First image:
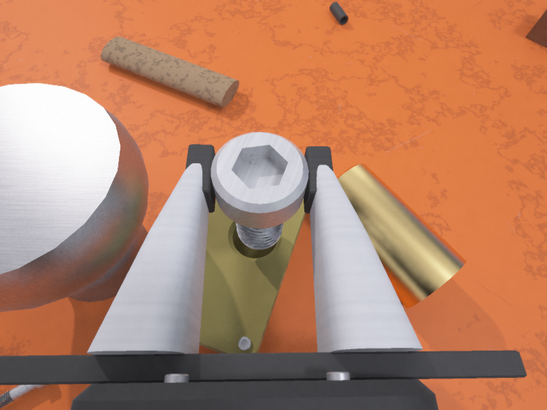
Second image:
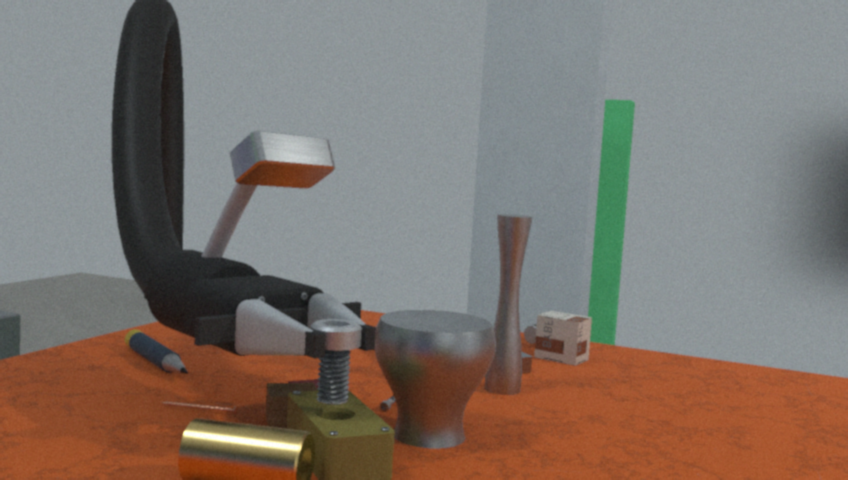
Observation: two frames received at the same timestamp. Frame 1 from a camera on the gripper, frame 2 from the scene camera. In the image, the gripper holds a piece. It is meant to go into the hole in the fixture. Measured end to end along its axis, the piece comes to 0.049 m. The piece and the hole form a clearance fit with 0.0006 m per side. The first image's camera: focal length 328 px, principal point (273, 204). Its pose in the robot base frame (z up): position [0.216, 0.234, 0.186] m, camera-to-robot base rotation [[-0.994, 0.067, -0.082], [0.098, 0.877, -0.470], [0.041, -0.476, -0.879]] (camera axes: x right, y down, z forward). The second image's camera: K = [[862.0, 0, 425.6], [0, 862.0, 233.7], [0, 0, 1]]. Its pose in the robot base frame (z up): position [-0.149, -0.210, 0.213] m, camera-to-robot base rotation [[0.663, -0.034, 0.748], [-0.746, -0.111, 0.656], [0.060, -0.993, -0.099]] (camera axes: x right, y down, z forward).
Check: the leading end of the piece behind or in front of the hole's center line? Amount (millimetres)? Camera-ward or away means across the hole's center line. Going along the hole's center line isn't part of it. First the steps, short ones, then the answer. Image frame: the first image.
The first image: lower end at (259, 229), hole at (255, 235)
The second image: lower end at (332, 400), hole at (335, 413)
Let g be the gap along the axis, d the offset away from the first image's camera, and s the offset to the right in the first image
s ≈ 2.0 mm
In the first image it looks 2.2 mm out along the axis: 0.39 g + 0.92 d - 0.02 s = 2.2
In the second image it looks 7.9 mm out along the axis: 0.95 g - 0.23 d - 0.19 s = 7.9
Solving: g = 8.4 mm, d = -1.1 mm
=> 1.1 mm in front

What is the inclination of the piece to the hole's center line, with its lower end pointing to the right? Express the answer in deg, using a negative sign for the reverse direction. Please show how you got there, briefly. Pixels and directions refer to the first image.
Lower end at (259, 229)
30 mm back along its center line: (259, 196)
If it were straight, that would be at (259, 196)
The difference has a component of 0.0 px to the right
At about 2.76 px/mm, that's 0.0 / 2.76 = 0.0 mm
Its back end leans asin(0.0 / 30) = 0° that way
=> 0

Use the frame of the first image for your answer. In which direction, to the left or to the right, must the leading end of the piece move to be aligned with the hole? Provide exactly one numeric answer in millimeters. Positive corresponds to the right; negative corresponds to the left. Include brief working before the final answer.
Lower end at (259, 229), hole at (255, 235)
Gap along the axis ≈ 8.5 mm
Pushed straight in, it lands at (259, 237)
Its miss has a component of 4.4 px to the right
Scale that way ≈ 2.15 px/mm
Offset = 4.4 / 2.15 = 2.0 mm
=> -2.0

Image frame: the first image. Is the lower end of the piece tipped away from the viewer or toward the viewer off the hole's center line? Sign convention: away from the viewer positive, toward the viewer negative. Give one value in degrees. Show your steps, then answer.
If it were straight, the piece would be seen about 24° from end-on
It's seen about 24° from end-on
Its back end leans 24 - 24 = 0°
=> 0
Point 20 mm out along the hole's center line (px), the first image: (254, 216)
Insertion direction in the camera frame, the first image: [-0.04, 0.48, 0.88]
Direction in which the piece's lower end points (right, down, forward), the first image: [-0.04, 0.48, 0.88]
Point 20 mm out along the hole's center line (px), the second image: (337, 382)
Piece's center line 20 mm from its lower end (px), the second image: (334, 369)
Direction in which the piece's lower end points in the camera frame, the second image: [-0.06, 0.99, 0.10]
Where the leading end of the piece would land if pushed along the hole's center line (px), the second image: (331, 413)
